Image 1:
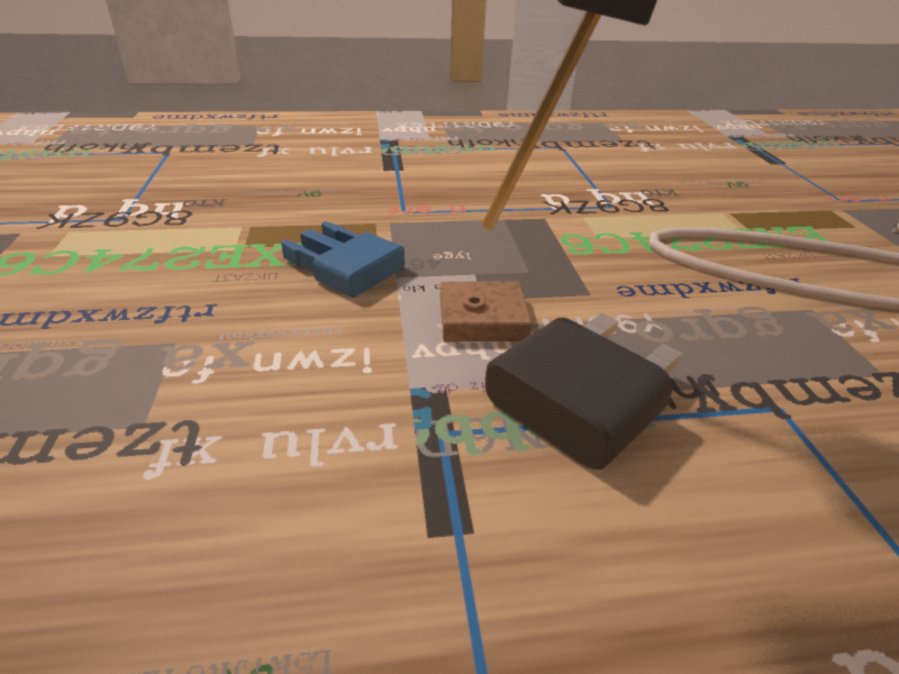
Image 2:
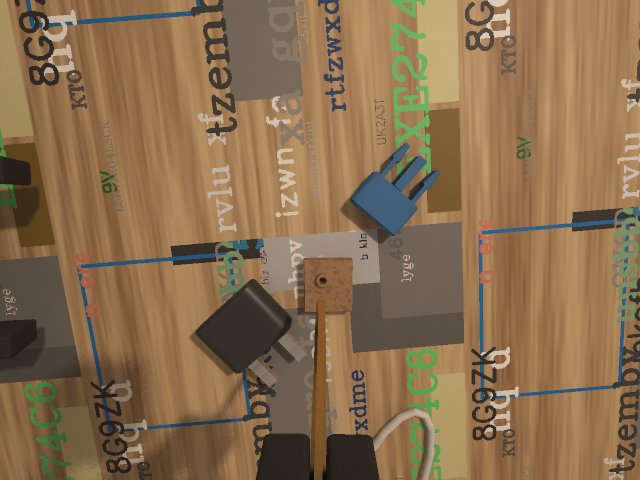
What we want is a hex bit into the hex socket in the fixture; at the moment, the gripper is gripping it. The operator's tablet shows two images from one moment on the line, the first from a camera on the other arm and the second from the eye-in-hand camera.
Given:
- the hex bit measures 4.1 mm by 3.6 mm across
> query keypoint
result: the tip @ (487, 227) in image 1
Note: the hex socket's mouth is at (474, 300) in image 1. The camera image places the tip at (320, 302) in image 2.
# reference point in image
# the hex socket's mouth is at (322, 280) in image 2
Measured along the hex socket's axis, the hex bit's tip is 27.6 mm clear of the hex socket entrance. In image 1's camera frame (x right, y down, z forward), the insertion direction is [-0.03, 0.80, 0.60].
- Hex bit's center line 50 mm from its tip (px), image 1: (568, 63)
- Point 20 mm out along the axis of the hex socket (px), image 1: (478, 247)
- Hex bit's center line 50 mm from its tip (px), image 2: (318, 414)
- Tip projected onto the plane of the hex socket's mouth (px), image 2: (319, 284)
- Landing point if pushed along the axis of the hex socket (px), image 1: (480, 303)
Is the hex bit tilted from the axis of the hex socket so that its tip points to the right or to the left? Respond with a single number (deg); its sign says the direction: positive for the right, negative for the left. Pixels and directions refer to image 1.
-20
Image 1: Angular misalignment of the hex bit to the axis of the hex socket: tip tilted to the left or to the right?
Left
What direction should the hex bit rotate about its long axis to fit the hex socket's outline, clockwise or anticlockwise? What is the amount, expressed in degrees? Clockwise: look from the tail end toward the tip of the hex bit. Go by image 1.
Hard to tell from this view: somewhere between 4° clockwise and 27° anticlockwise. A closer look or another angle would help.
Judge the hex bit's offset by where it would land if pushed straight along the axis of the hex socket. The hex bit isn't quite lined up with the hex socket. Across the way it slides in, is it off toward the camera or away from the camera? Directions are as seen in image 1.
toward
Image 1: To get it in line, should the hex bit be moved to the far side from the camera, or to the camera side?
To the far side from the camera, 1.4 mm.
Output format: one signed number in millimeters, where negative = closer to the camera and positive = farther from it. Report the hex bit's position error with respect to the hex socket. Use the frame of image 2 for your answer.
1.8
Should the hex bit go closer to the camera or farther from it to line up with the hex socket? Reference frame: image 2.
Closer
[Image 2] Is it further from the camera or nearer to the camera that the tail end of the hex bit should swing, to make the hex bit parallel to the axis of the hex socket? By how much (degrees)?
Nearer, 20°
